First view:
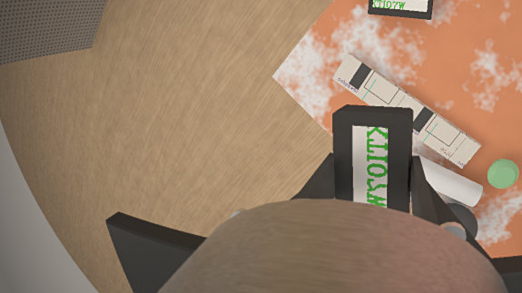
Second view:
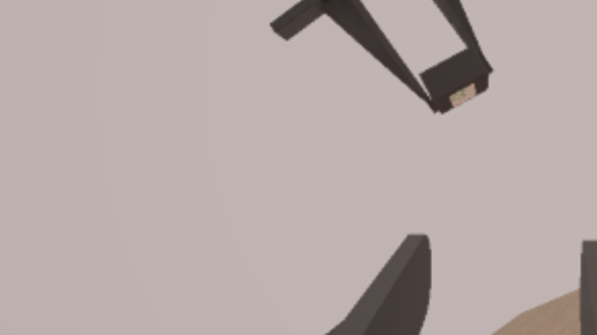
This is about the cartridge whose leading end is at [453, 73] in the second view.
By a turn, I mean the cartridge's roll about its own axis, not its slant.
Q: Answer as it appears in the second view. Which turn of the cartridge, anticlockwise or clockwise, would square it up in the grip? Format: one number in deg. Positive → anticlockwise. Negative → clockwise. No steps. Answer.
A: 8

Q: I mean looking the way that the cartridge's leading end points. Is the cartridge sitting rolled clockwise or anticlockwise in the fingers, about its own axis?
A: Anticlockwise

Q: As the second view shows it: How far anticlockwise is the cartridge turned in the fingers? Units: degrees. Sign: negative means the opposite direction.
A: -8

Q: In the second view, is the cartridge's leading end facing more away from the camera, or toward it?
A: Toward
